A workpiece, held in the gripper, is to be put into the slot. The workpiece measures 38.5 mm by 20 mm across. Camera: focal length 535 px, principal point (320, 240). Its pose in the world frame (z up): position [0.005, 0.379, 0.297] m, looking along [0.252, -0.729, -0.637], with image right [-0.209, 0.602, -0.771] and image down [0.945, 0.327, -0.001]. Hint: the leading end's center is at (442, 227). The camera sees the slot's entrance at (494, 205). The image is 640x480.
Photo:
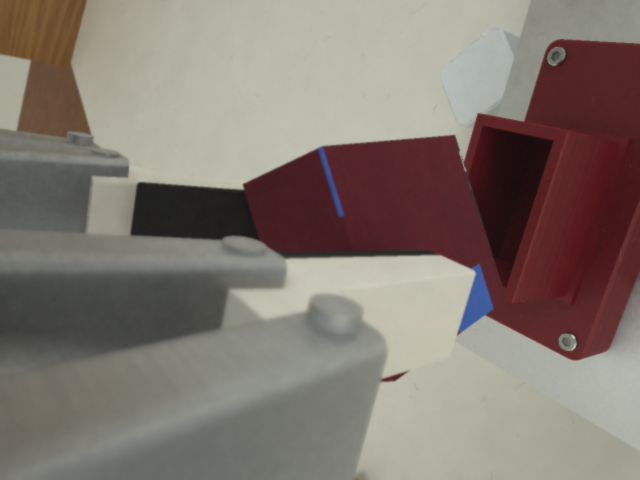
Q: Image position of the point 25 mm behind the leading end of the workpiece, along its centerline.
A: (385, 248)
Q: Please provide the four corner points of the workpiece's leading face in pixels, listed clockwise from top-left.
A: (384, 163), (455, 134), (506, 298), (430, 311)
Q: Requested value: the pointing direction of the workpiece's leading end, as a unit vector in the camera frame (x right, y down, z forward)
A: [0.63, -0.19, 0.76]
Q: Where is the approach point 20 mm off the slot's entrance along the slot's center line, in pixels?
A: (449, 201)
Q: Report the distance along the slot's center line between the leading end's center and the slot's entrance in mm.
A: 27.2 mm
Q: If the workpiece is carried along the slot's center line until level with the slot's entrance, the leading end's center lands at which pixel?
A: (505, 229)
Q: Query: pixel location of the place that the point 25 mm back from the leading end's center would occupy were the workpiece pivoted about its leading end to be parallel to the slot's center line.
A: (366, 225)
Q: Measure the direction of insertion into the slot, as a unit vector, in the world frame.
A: [0.00, 0.00, -1.00]
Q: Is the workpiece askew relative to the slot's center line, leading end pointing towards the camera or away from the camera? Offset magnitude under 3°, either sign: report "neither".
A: Away
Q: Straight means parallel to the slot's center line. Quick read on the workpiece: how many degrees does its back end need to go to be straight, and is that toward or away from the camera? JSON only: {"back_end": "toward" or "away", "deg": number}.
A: {"back_end": "away", "deg": 11}
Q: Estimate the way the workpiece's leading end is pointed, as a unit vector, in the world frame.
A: [-0.12, -0.23, -0.97]
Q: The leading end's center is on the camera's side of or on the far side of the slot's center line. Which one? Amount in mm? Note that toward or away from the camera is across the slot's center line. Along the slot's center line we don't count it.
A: Camera's side, 4.0 mm
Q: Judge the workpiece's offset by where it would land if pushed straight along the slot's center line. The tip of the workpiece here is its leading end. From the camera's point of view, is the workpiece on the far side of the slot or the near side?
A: The near side
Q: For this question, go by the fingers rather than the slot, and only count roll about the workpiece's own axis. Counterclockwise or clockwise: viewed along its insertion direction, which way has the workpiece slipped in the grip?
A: It has slipped counterclockwise in the grip.
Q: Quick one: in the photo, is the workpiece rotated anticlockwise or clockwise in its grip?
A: It's rotated anticlockwise in its grip.
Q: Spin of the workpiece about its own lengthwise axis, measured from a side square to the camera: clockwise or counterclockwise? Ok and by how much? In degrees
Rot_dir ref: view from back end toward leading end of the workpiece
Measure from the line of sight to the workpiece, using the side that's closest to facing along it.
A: Clockwise, 4°
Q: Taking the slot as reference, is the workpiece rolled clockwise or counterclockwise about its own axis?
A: Counterclockwise
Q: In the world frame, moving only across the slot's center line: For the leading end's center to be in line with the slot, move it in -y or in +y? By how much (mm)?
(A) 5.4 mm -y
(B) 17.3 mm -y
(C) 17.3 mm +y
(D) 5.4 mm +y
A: A
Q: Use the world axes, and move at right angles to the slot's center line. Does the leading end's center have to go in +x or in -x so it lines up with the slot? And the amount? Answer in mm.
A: -x, 5.2 mm
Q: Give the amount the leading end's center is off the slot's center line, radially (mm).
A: 7.5 mm
